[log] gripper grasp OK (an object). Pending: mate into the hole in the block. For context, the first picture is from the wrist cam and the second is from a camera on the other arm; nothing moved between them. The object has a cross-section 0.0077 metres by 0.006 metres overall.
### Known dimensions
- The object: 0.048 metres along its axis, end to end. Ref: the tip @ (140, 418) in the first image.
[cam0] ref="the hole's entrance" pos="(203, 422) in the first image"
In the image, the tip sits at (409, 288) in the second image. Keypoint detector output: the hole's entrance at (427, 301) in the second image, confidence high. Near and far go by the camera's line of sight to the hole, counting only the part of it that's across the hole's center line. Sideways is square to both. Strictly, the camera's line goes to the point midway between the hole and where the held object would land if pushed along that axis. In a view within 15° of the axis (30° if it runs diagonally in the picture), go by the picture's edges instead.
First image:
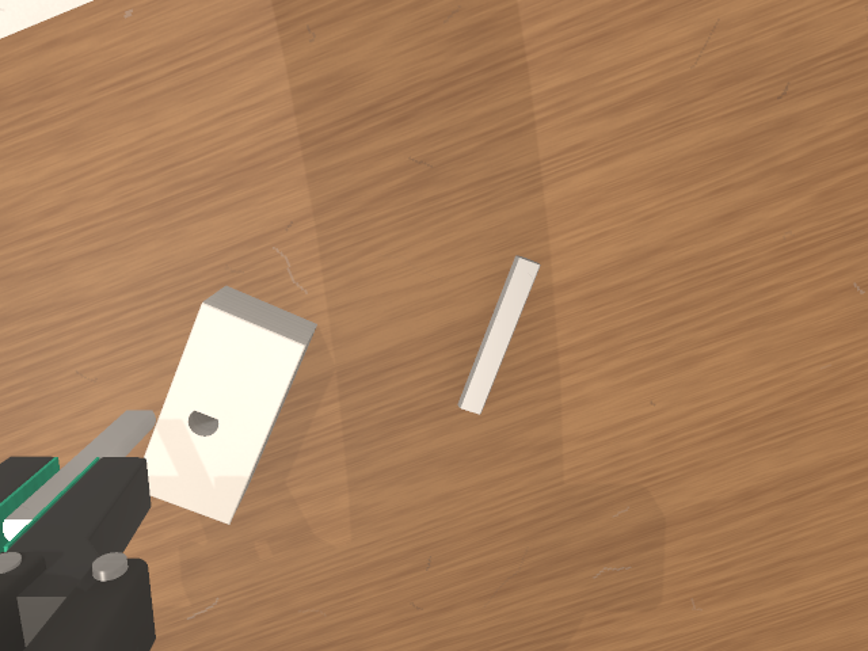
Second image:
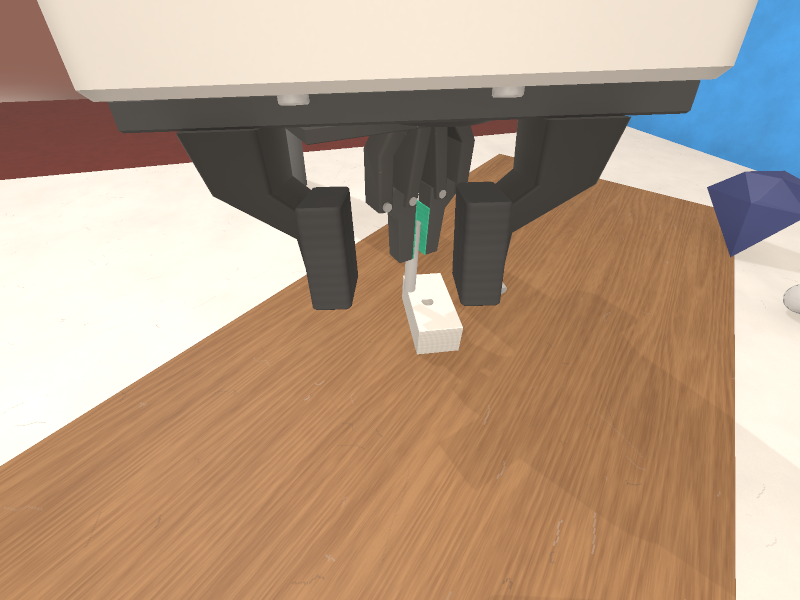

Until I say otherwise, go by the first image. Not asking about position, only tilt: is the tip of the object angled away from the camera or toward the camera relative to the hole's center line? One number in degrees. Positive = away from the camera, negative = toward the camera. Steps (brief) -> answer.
If it were straight, the object would be seen about 32° from end-on
It's seen about 32° from end-on
Its tail end leans 32 - 32 = 0°
So: 0
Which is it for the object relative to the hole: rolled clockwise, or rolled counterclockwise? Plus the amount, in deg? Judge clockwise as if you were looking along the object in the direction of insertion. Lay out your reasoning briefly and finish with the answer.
Across its tip, its midline runs from (139, 407) to (141, 429)
Matched to the hole, that would run from (144, 408) to (136, 428)
So it's rolled about 23° counterclockwise
So: counterclockwise, 23°
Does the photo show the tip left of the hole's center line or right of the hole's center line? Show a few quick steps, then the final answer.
Tip at (140, 418), hole at (203, 422)
Gap along the axis ≈ 11.6 mm
Pushed straight in, it lands at (158, 400)
Its miss has a component of 48.3 px left
Scale that way ≈ 3.79 px/mm
Offset = 48.3 / 3.79 = 12.7 mm
So: left
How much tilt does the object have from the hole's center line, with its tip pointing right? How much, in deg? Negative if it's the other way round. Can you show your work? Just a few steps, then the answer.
Tip at (140, 418)
20 mm back along its center line: (102, 455)
If it were straight, that would be at (102, 455)
The difference has a component of 0.0 px left
At about 4.71 px/mm, that's 0.0 / 4.71 = 0.0 mm
Its tail end leans asin(0.0 / 20) = 0° that way
So: 0
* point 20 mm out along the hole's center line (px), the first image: (176, 456)
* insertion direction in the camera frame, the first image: [-0.03, -0.26, 0.96]
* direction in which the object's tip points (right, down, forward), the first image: [-0.03, -0.26, 0.96]
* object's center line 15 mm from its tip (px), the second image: (410, 270)
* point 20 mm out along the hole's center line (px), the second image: (430, 278)
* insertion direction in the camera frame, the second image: [-0.04, 0.76, 0.65]
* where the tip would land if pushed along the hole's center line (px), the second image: (408, 302)
